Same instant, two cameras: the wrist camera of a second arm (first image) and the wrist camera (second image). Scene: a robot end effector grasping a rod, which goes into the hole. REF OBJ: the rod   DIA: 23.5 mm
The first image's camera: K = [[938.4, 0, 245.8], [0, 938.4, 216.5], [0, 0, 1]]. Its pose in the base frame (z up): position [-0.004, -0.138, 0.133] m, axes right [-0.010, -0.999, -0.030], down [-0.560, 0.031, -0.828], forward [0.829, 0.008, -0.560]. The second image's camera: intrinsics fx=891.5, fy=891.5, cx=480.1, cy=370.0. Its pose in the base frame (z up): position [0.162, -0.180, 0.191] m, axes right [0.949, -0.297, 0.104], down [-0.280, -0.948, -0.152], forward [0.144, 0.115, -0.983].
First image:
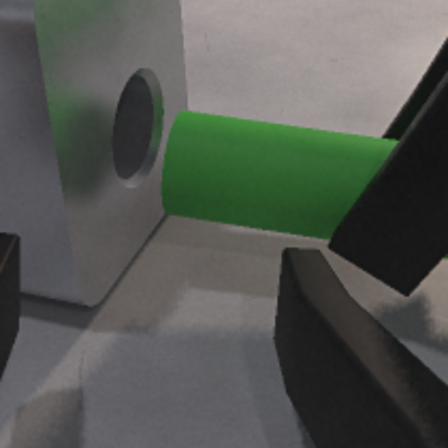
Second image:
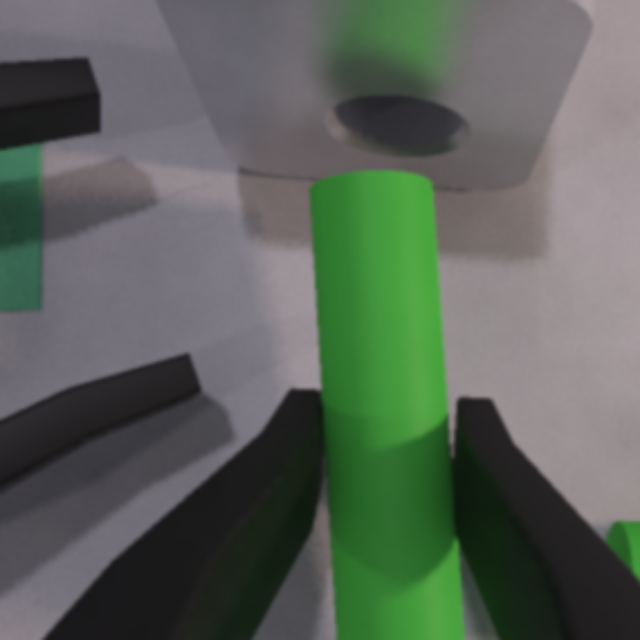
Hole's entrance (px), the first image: (139, 128)
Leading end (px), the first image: (176, 162)
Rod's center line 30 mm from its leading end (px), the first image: (309, 182)
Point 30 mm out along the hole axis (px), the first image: (265, 146)
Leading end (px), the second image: (371, 189)
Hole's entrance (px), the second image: (398, 128)
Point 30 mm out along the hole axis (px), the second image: (389, 283)
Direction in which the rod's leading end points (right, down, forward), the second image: [-0.07, -0.99, 0.07]
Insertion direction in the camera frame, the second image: [0.04, -0.99, 0.16]
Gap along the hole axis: 10.6 mm
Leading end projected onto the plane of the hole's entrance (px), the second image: (374, 136)
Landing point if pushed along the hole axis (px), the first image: (133, 156)

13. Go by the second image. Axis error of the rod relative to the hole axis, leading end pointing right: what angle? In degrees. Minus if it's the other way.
-7

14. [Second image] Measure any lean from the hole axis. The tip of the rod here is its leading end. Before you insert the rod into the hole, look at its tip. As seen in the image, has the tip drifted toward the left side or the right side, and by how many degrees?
The left side, 7 degrees

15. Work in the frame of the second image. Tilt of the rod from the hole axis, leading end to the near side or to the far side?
Near side

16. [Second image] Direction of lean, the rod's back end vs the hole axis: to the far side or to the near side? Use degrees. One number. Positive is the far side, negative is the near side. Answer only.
+4

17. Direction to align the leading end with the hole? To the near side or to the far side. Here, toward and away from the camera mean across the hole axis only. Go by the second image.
Near side

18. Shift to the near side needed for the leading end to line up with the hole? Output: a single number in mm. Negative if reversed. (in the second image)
+4.8

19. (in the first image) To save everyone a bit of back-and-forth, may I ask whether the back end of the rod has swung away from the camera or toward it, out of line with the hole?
Away

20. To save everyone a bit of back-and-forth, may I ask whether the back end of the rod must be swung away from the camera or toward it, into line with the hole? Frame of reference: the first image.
Toward
